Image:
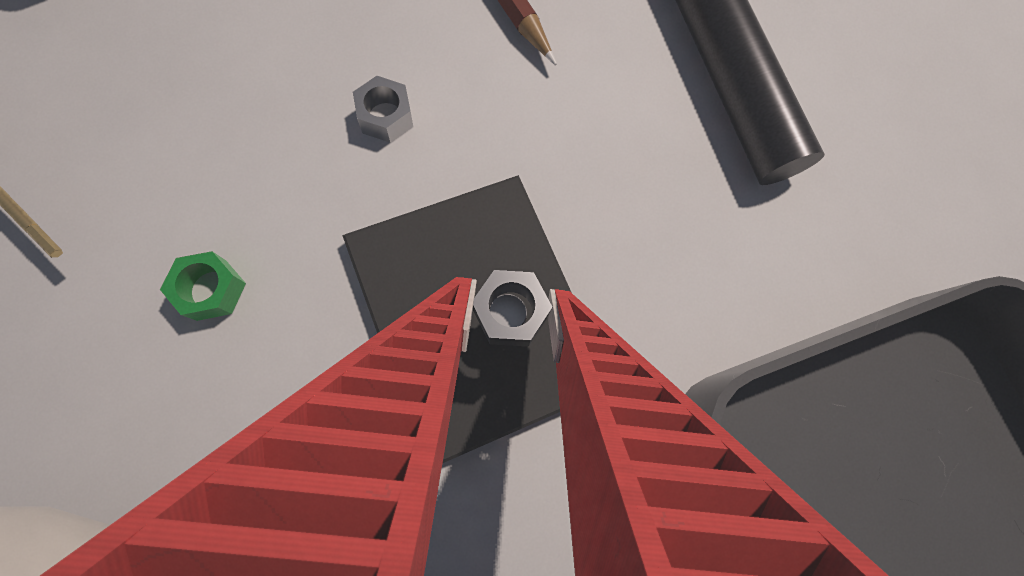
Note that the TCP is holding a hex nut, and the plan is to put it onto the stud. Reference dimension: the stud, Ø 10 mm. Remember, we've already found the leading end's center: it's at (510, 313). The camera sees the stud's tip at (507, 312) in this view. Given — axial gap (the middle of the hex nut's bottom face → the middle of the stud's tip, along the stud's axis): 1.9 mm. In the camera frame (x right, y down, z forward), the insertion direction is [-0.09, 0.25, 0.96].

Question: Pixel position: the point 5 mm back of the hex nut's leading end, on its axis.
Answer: (511, 308)
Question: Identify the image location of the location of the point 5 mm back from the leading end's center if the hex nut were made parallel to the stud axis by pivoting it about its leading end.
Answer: (512, 309)
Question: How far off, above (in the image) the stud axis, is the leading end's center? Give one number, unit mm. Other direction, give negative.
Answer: -0.6
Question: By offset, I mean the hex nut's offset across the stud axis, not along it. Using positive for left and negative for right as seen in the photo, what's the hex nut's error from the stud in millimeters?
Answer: -0.6 mm
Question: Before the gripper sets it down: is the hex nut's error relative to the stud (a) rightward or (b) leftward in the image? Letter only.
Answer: a
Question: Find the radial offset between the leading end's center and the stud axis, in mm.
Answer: 0.9
